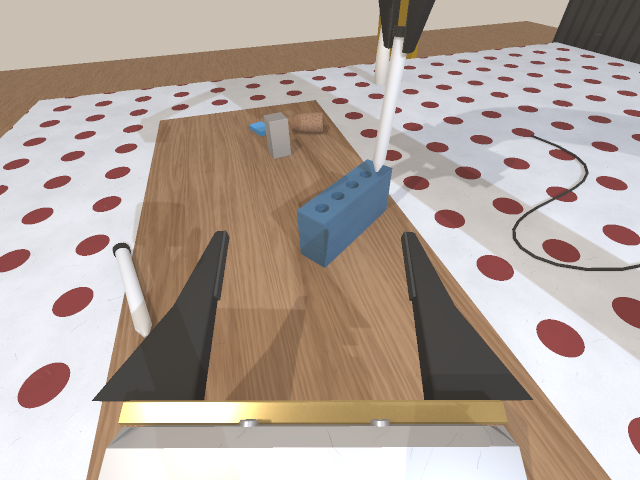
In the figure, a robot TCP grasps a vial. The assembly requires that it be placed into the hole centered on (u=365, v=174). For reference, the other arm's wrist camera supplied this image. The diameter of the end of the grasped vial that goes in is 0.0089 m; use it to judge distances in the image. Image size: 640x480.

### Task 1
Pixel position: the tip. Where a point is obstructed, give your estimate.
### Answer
(376, 171)
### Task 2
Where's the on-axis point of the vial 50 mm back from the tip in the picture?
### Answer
(390, 97)
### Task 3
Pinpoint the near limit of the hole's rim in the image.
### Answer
(365, 177)
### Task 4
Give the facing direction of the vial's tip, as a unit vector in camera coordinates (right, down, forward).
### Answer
[-0.07, 0.81, 0.58]
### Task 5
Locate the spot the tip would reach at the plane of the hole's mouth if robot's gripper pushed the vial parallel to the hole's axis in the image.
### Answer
(376, 177)
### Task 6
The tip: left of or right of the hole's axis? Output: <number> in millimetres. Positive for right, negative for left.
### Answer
7.8
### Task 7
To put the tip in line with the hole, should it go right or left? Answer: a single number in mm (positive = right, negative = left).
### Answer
-7.8
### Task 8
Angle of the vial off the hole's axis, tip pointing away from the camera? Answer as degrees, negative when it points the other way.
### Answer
-8
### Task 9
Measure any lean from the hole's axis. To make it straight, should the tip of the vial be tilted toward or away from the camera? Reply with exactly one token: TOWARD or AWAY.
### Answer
AWAY
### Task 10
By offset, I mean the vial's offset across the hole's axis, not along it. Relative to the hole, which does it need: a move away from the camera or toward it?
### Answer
away
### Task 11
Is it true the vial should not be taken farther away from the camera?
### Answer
No
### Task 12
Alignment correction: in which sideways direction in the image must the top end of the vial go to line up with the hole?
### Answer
Left
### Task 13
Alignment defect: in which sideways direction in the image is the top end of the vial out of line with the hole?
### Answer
Right
